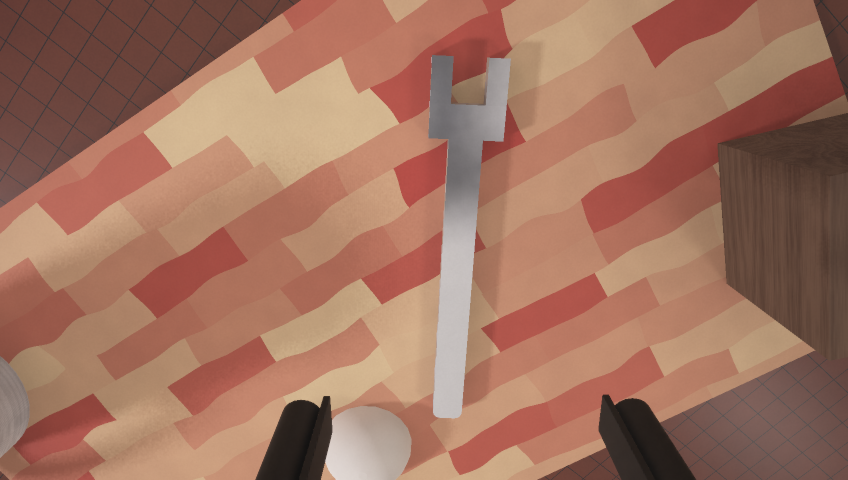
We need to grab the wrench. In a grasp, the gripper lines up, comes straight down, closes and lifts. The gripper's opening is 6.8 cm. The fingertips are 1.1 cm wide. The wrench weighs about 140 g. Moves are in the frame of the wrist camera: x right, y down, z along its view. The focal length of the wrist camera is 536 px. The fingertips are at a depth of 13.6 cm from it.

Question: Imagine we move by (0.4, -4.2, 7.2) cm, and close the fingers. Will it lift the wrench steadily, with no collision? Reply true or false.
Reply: false

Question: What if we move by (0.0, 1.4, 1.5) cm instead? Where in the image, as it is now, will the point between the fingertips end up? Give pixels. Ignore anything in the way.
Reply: (461, 445)
